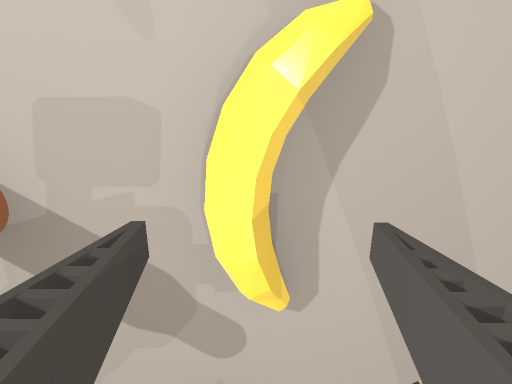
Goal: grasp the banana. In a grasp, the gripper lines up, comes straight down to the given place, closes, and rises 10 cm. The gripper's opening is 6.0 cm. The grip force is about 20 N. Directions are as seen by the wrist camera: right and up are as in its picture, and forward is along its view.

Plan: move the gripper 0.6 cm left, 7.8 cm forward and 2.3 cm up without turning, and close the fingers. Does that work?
Yes
